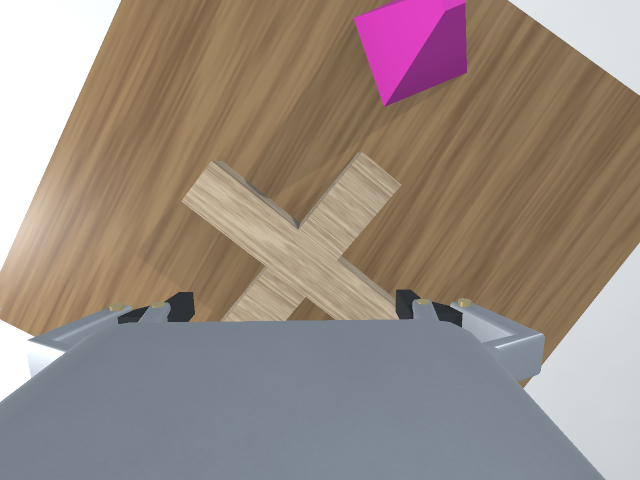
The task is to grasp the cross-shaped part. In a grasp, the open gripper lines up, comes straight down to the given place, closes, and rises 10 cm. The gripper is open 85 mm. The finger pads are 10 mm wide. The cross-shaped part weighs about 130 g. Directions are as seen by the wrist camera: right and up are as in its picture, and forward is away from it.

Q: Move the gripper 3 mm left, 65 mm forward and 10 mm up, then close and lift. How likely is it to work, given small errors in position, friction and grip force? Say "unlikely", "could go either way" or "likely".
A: unlikely
